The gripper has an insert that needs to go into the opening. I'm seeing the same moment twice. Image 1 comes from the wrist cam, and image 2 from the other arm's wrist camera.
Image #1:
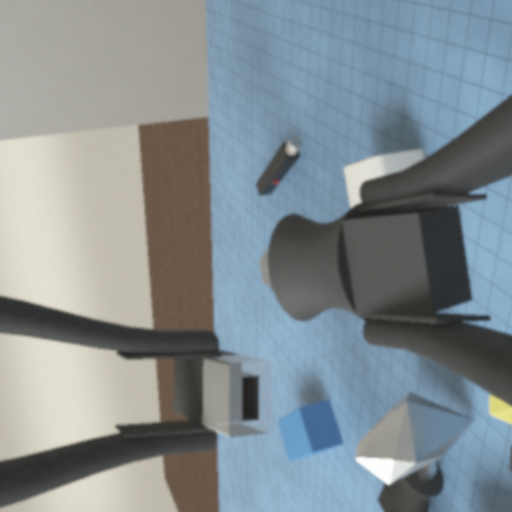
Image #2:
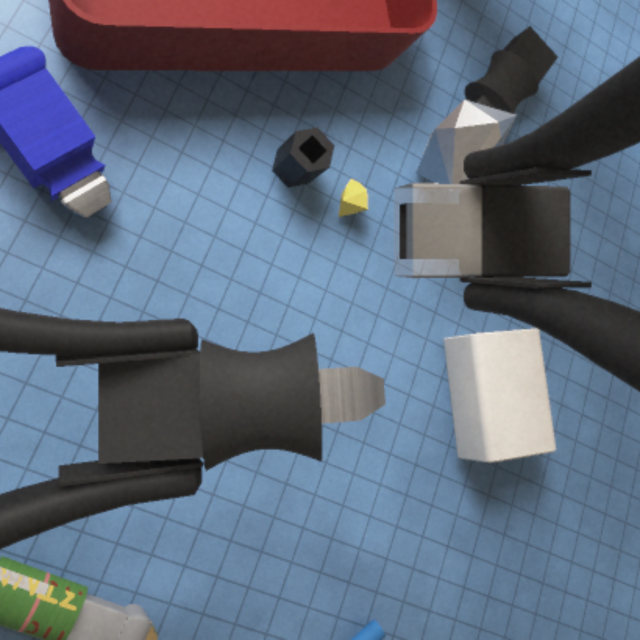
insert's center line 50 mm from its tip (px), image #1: x=382, y=262
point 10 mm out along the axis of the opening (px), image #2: x=365, y=231
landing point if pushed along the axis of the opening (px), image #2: x=401, y=390

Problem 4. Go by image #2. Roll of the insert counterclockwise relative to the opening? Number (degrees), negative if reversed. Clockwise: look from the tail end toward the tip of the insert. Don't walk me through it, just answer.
+11
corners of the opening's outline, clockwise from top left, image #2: x=399, y=204, x=406, y=202, x=406, y=259, x=399, y=258
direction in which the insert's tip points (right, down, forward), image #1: [-0.58, 0.04, 0.82]

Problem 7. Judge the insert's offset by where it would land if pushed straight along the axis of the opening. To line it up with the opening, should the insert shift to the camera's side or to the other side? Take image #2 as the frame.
the camera's side

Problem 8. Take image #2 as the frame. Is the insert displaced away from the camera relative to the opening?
Yes
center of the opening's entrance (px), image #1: x=250, y=398
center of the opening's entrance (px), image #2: x=403, y=231
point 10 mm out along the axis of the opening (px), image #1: x=266, y=403
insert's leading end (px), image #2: x=383, y=391
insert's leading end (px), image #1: x=263, y=269

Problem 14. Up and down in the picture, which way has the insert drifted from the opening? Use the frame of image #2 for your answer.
Down

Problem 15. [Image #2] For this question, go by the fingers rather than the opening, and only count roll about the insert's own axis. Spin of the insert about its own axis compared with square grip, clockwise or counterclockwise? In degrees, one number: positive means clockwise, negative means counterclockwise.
-9
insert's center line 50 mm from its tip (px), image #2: x=187, y=405

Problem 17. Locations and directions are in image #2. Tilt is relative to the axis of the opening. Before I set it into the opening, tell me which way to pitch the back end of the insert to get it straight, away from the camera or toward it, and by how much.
Toward the camera by 7°
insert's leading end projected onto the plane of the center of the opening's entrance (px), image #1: x=255, y=269

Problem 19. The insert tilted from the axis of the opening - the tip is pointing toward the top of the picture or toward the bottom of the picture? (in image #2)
up

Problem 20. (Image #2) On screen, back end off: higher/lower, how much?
Lower, 2°
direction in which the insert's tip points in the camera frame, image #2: [0.99, -0.05, 0.11]

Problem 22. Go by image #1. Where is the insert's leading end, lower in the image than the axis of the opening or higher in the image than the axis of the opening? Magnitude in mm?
higher, 41 mm

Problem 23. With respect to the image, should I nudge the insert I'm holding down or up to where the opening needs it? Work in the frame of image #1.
down
